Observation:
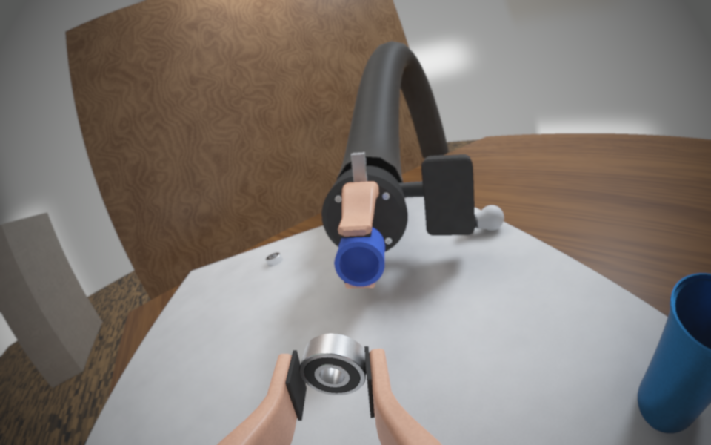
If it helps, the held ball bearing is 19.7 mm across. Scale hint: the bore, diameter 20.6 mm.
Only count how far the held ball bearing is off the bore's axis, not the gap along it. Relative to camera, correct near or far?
Far
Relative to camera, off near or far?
Near
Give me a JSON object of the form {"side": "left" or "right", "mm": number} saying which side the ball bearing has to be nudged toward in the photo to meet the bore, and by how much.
{"side": "right", "mm": 2.5}
